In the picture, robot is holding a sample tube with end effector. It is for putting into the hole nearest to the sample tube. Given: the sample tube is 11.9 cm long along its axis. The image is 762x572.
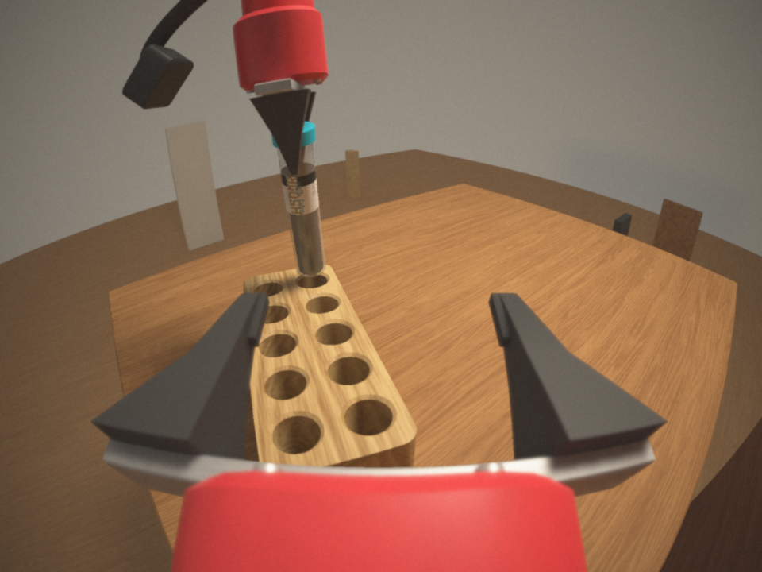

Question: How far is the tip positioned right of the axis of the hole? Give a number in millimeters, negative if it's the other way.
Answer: +0.2
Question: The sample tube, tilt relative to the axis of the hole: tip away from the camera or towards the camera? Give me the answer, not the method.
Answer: Away
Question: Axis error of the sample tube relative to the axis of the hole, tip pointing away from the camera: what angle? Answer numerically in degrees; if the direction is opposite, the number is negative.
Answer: +12
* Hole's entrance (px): (312, 279)
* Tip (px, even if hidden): (311, 268)
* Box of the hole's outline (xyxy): [297, 272, 327, 287]
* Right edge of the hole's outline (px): (327, 277)
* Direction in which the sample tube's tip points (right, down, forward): [0.00, 0.74, 0.67]
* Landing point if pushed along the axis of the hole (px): (312, 279)
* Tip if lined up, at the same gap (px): (311, 268)
